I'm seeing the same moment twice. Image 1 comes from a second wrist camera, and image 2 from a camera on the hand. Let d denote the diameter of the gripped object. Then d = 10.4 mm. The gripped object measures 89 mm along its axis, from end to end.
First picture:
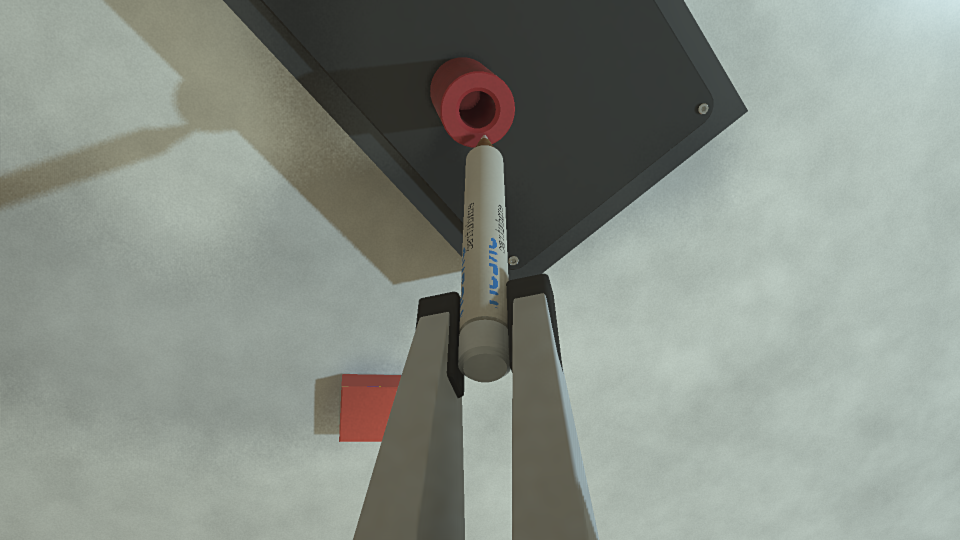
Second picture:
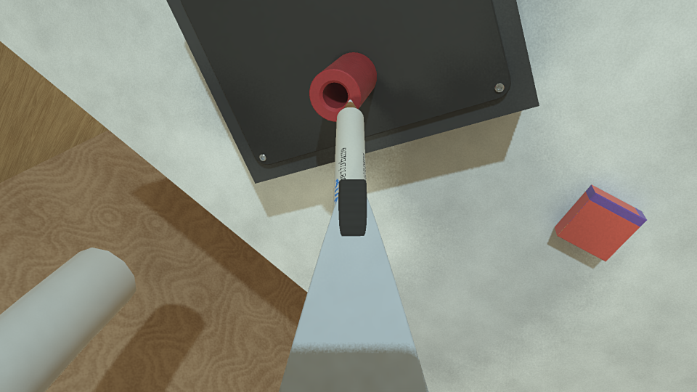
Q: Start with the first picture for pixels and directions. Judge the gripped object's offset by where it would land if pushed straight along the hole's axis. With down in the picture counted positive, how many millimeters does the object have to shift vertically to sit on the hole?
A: -7.1 mm

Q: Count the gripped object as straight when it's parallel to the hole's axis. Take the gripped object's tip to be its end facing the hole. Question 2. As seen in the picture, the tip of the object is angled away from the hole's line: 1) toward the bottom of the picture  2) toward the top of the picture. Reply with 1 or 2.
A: 2

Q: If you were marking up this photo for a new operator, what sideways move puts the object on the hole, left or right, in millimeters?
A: Left, 1.5 mm

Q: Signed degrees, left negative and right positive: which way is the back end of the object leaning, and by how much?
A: -8.5°

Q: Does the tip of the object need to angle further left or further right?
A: Further left

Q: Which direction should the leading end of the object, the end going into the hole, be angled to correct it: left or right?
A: left
